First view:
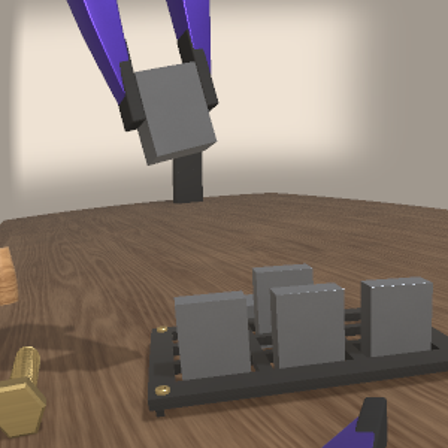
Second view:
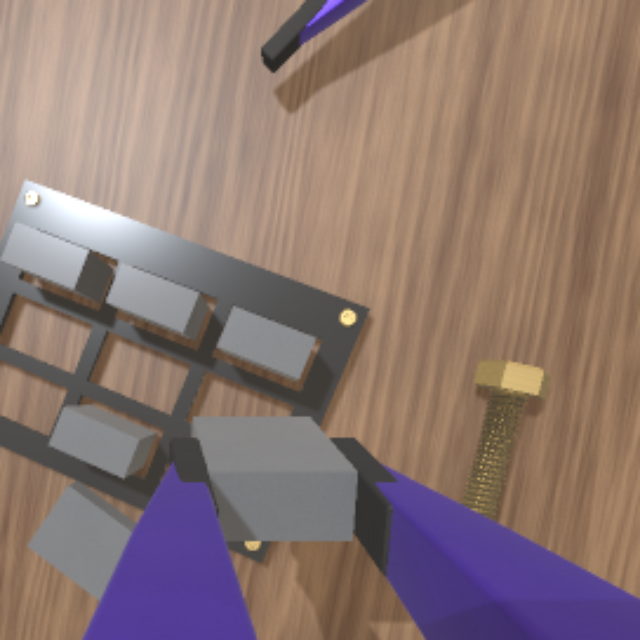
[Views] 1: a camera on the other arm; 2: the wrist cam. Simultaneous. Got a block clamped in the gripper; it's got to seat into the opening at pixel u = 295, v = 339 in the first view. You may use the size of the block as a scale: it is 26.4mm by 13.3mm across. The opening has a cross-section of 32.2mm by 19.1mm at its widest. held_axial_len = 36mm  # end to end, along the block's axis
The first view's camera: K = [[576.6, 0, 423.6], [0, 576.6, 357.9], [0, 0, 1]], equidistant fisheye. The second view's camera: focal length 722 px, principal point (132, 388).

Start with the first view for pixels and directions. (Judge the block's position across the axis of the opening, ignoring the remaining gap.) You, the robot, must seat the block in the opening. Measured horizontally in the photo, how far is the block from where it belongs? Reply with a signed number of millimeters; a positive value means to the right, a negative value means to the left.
-44 mm
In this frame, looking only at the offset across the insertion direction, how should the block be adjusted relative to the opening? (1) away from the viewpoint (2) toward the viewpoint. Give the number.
1
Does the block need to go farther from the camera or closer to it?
Farther from the camera, by 3 mm.
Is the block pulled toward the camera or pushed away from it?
pulled
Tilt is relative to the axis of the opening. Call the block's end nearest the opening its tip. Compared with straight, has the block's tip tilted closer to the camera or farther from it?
Closer to the camera.
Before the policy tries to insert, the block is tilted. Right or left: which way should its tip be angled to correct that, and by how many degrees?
Left, 16 degrees
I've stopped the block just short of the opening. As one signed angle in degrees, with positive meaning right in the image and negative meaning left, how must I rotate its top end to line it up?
16°
